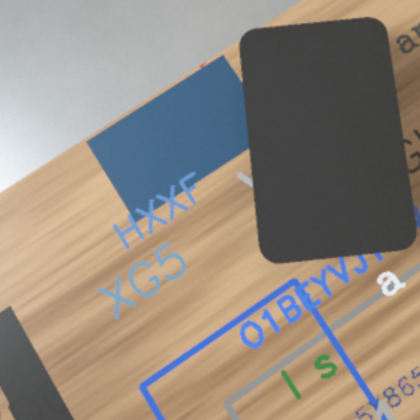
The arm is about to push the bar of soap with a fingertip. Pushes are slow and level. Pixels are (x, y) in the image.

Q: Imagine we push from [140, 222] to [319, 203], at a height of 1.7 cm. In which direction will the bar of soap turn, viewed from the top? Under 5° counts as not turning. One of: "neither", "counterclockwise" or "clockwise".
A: counterclockwise
